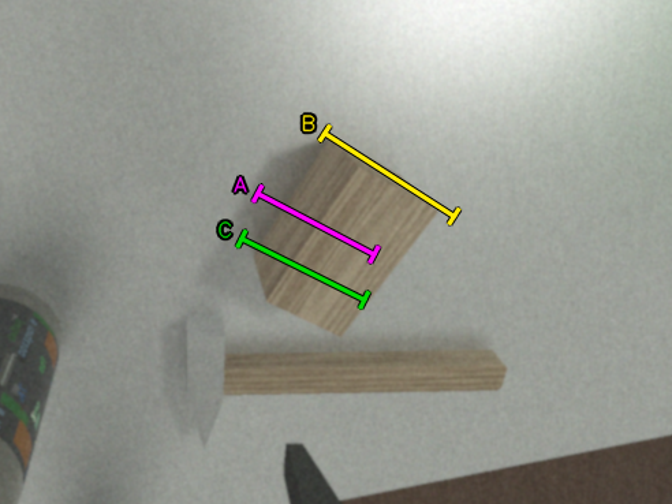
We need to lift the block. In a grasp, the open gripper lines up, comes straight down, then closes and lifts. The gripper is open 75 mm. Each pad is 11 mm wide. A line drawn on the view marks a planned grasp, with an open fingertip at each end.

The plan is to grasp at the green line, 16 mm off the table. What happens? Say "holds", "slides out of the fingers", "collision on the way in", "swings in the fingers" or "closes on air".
holds
